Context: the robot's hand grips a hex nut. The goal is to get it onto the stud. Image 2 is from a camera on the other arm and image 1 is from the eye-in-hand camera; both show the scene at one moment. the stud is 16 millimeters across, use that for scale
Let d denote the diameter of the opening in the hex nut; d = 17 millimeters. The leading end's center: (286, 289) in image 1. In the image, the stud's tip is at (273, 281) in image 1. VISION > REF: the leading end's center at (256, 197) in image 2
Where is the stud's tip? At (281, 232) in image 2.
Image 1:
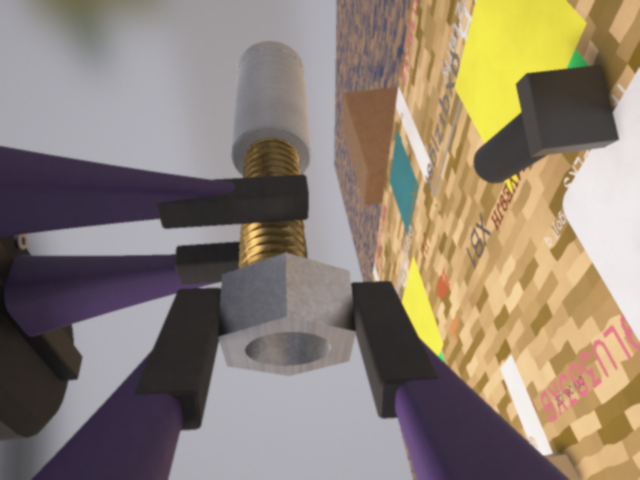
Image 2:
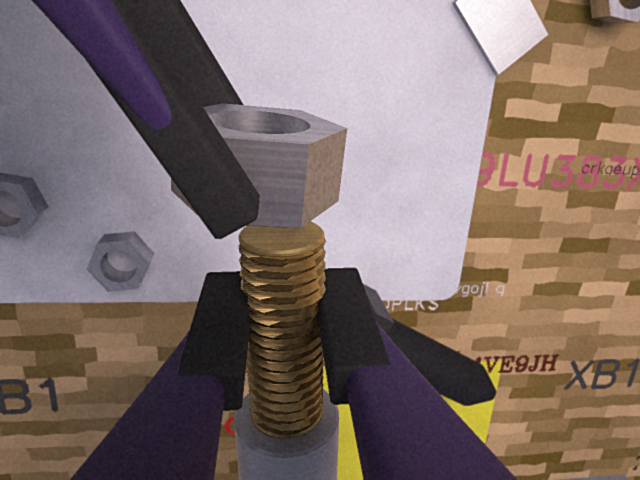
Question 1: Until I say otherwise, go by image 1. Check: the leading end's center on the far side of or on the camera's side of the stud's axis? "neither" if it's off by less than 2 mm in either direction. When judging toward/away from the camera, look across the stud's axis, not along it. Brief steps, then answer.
Image 1: leading end at (286, 289), stud at (273, 281)
Image 2: leading end at (256, 197), stud at (281, 232)
Let g be the gap along the axis, d the offset away from image 1's camera, and s the offset to the right in image 1
s ≈ 3.0 mm
In image 1 it looks 1.9 mm out along the axis: 0.81 g + 0.58 d - 0.01 s = 1.9
In image 2 it looks -4.3 mm across the axis (right is positive): 1.0 d + 0.02 s = -4.3
Solving: g = 5.5 mm, d = -4.4 mm
=> Camera's side
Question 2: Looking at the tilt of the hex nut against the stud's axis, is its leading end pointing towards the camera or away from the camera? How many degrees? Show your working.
Leading end at (286, 289)
10 mm back along its center line: (287, 333)
If it were straight, that would be at (288, 331)
The difference has a component of 2.3 px away from the camera
At about 2.51 px/mm, that's 2.3 / 2.51 = 0.9 mm
Its rear end leans asin(0.9 / 10) = 5° that way, so its leading end points towards the camera
=> 5° towards
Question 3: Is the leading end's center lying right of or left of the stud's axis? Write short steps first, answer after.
Leading end at (286, 289), stud at (273, 281)
Gap along the axis ≈ 5.6 mm
Pushed straight on, it lands at (286, 269)
Its miss has a component of 13.3 px right
Scale that way ≈ 4.47 px/mm
Offset = 13.3 / 4.47 = 3.0 mm
=> Right
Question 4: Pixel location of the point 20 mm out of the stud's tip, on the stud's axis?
(274, 362)
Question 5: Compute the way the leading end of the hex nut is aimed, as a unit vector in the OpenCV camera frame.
[-0.06, -0.82, 0.57]
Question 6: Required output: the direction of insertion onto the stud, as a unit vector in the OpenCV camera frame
[-0.07, -0.76, 0.64]
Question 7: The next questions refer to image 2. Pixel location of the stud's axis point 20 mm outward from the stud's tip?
(278, 119)
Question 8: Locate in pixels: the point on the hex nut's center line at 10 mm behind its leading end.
(258, 142)
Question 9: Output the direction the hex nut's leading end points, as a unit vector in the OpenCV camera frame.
[-0.10, 0.90, 0.42]
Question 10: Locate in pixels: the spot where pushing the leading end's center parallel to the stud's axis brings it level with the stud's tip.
(257, 226)
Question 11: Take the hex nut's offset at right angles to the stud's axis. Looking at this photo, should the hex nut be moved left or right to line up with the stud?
It should be moved right.
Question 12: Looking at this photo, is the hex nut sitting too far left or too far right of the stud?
It's sitting too far left.
